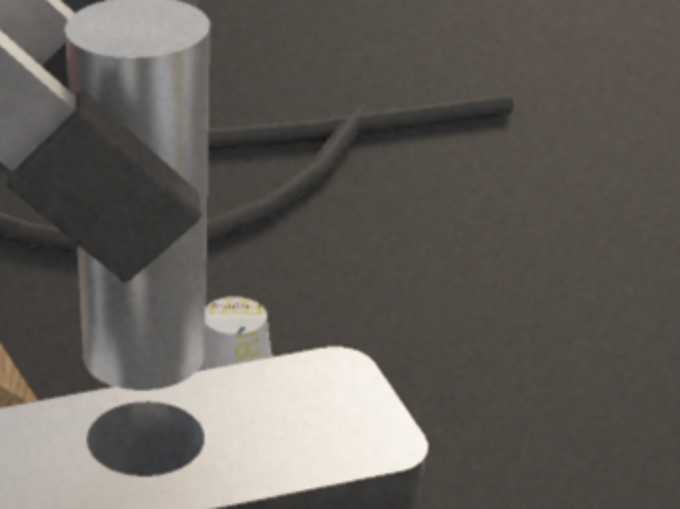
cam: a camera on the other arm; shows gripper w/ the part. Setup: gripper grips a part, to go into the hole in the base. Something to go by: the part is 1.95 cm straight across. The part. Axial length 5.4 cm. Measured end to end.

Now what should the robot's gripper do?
It's lined up and straight, so push it straight in.
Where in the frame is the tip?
(143, 353)
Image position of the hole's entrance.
(145, 437)
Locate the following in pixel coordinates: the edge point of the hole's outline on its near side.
(146, 476)
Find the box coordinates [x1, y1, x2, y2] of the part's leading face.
[83, 319, 204, 390]
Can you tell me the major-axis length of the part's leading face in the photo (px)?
121
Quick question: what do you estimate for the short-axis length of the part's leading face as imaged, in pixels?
71
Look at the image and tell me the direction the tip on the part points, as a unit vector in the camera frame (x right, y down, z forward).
[0.04, 0.74, 0.67]
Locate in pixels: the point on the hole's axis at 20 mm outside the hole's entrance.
(143, 341)
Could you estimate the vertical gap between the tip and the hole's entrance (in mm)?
17.5
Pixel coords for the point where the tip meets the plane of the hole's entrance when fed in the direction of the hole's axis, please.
(145, 437)
